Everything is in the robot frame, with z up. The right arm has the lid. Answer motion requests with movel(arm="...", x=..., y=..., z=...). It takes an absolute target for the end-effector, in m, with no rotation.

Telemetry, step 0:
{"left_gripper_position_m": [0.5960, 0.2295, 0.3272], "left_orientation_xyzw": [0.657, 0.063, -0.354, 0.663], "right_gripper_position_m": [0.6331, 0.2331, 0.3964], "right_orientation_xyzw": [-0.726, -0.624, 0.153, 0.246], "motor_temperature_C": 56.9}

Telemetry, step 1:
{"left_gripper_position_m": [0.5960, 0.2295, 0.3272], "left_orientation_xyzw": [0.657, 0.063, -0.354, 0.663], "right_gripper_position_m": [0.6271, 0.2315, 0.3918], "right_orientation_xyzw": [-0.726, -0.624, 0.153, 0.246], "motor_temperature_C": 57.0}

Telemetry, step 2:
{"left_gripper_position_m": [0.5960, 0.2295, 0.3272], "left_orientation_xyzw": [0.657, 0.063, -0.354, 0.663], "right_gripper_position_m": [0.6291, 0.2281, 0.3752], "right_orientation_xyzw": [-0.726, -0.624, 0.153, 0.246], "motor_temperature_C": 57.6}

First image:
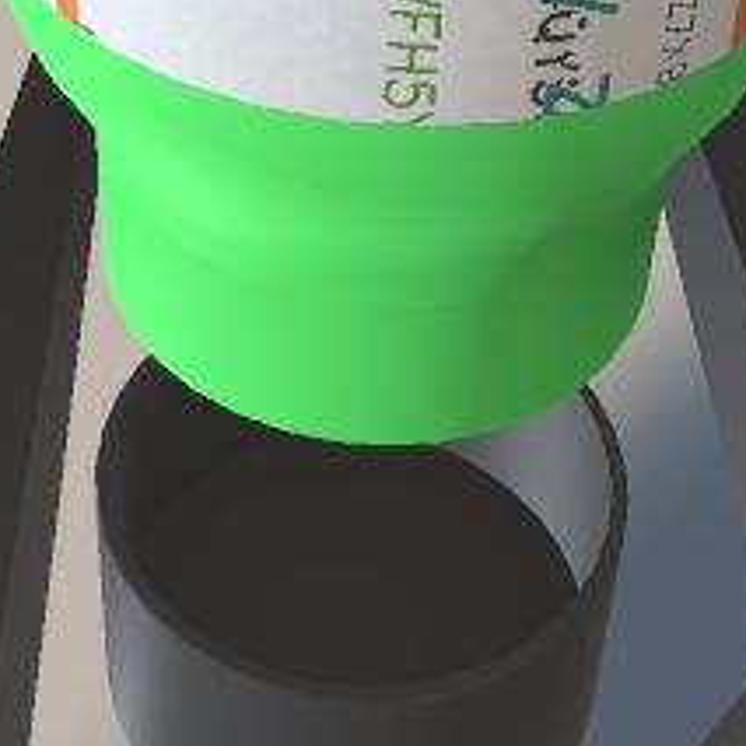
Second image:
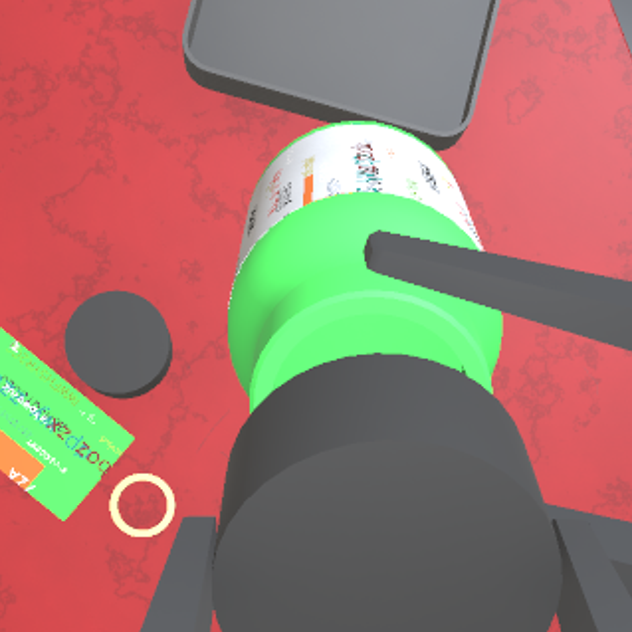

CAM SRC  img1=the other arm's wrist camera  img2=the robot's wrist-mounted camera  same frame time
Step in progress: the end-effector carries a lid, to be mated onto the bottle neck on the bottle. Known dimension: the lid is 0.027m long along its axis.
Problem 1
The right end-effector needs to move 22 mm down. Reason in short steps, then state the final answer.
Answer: Now at [0.6291, 0.2281, 0.3752]
Move by [0.0000, 0.0000, -0.0220]
x: 0.6291 + 0.0000 = 0.6291
y: 0.2281 + 0.0000 = 0.2281
z: 0.3752 - 0.0220 = 0.3532
=> movel(arm="right", x=0.6291, y=0.2281, z=0.3532)
